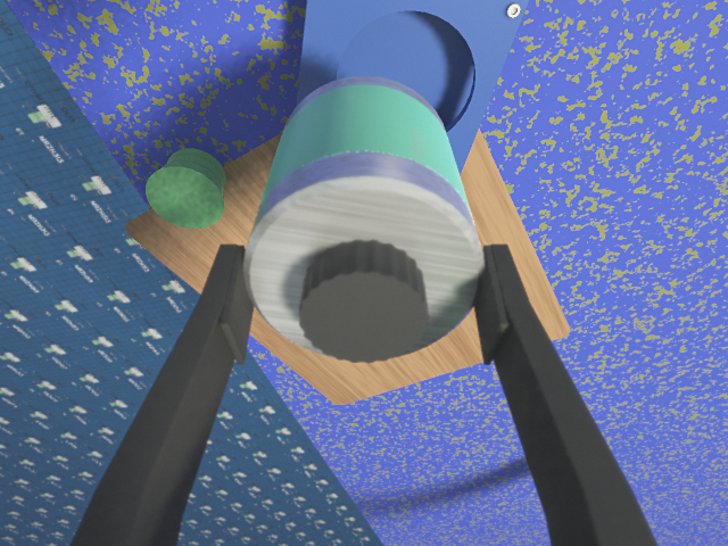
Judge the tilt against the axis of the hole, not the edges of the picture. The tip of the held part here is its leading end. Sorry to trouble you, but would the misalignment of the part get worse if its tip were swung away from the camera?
Yes
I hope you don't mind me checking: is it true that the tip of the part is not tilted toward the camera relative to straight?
Yes
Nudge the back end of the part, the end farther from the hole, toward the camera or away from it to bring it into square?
Away from it
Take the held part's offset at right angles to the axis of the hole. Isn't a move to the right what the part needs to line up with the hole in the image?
Yes
